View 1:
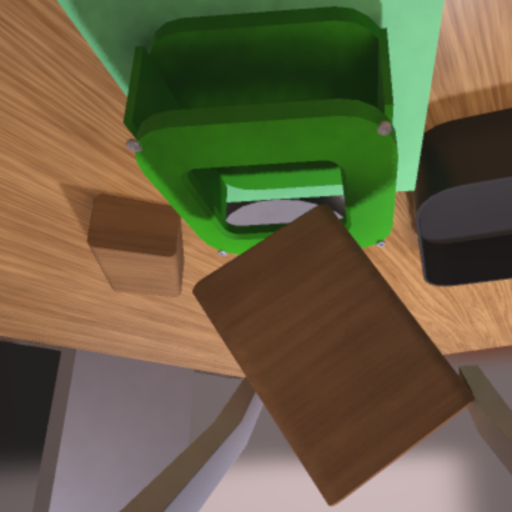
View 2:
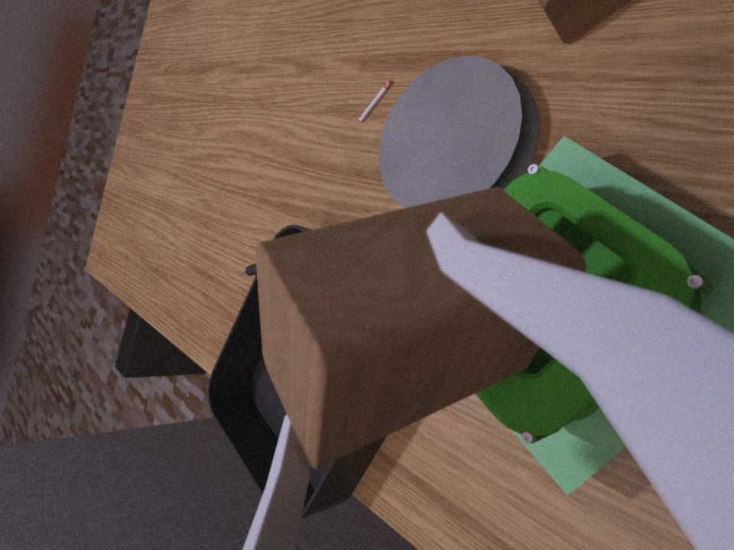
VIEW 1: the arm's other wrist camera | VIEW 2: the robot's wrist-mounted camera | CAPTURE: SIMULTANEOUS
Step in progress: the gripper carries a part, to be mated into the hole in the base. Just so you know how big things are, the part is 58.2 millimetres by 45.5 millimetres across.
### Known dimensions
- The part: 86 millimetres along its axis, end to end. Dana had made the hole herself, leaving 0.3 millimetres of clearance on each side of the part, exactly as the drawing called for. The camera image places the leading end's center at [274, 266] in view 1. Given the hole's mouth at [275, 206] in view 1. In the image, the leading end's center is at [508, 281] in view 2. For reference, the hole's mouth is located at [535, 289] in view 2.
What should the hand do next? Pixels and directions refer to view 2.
Tilt the part's back end 27° toward the top of the picture and 20° nearer to the camera, pivoting on its leading end. Then guide it straight in.

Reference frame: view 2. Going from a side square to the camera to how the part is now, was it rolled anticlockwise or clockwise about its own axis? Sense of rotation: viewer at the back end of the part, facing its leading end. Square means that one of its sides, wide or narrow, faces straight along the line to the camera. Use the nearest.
Anticlockwise
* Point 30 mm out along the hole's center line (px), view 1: [274, 270]
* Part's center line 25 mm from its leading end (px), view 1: [307, 315]
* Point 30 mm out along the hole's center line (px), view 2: [507, 281]
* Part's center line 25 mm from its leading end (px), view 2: [454, 301]
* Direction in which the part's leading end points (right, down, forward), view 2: [0.87, -0.26, 0.42]
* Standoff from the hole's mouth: 28.3 mm
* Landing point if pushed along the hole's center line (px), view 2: [536, 289]
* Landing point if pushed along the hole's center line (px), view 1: [275, 206]
